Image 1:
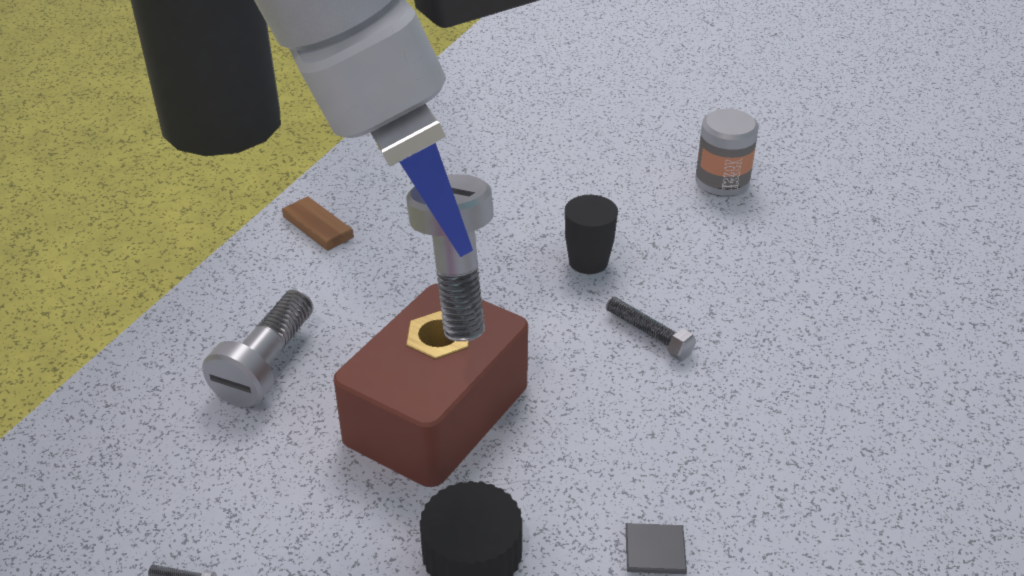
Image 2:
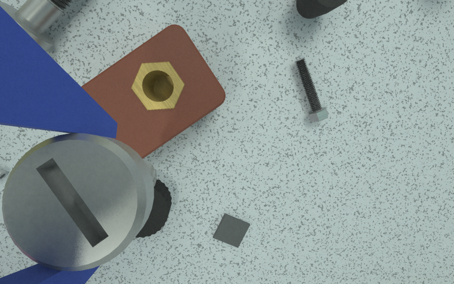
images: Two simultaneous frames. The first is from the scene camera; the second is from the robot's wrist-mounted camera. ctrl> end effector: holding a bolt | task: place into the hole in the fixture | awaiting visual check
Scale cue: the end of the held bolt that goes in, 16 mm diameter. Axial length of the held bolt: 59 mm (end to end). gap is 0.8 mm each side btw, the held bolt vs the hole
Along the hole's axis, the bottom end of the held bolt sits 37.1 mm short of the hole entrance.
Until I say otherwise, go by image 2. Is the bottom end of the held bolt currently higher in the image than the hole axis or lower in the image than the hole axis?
lower
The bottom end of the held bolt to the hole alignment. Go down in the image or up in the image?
up
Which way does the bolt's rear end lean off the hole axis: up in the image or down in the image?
up
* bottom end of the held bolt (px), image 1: (464, 331)
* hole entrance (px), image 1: (438, 333)
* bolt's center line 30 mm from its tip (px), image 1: (456, 261)
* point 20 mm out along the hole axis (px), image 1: (436, 297)
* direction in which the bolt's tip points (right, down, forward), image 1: [0.08, 0.87, 0.48]
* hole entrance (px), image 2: (158, 86)
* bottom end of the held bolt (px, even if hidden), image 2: (139, 176)
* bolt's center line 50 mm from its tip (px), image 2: (90, 195)
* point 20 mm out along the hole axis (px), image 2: (150, 84)
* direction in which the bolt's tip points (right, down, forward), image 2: [-0.10, 0.04, 0.99]
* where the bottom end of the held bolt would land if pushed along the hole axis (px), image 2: (154, 157)
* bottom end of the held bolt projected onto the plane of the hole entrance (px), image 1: (466, 400)
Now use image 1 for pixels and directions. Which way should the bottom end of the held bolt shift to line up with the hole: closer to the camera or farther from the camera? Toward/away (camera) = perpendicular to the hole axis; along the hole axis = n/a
farther
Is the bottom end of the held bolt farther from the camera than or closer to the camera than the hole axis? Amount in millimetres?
closer, 40 mm
